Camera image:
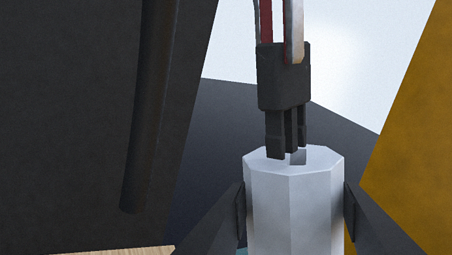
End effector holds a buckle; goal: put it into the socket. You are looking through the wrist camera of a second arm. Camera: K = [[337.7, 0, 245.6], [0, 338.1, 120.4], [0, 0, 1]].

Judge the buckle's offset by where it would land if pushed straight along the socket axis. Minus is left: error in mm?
-3.5 mm

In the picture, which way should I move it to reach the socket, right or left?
right

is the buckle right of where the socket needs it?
no

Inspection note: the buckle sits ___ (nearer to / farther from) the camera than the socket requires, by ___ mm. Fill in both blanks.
Nearer to, 10.0 mm

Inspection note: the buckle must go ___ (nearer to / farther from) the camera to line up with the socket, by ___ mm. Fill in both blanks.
Farther from, 10.0 mm

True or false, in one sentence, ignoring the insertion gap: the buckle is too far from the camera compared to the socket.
False, it is not too far from the camera.
